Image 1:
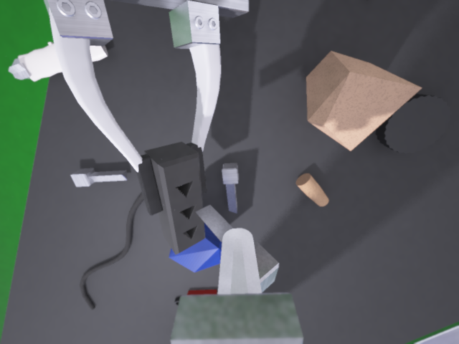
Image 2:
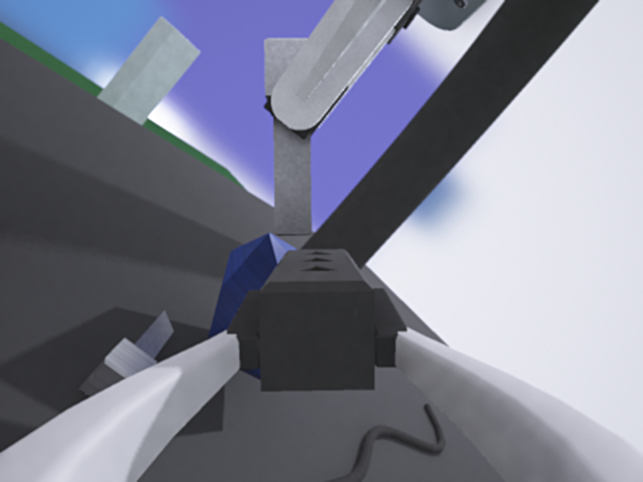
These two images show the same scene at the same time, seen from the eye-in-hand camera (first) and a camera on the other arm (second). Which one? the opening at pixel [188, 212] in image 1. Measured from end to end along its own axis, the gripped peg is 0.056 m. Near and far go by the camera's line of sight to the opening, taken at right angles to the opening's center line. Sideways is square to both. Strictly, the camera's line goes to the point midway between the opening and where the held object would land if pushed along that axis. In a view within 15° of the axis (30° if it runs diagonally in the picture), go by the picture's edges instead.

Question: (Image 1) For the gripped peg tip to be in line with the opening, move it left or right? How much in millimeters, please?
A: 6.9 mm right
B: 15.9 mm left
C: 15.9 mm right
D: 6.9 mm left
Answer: D

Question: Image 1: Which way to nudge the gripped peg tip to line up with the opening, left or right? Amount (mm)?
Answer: 6.9 mm left

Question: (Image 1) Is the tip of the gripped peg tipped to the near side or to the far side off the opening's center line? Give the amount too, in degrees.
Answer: 4° to the near side

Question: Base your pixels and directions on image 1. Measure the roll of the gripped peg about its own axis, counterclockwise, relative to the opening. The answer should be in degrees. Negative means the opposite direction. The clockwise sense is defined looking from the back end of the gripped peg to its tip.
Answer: 1
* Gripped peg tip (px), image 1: (202,211)
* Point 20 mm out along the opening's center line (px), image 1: (204,230)
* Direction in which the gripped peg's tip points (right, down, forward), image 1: [-0.62, -0.46, 0.64]
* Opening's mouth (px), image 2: (315,260)
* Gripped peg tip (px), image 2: (293,235)
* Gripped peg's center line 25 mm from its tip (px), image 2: (292,151)
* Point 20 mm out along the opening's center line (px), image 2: (314,194)
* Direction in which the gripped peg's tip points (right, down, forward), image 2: [0.01, 1.00, 0.01]
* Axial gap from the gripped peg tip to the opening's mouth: 7.7 mm
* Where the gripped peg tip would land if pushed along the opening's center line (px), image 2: (294,261)
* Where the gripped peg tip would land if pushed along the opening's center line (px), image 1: (196,205)

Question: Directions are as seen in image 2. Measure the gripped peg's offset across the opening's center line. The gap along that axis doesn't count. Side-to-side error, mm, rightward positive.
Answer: -6.4 mm

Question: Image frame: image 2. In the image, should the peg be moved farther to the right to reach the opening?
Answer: Yes
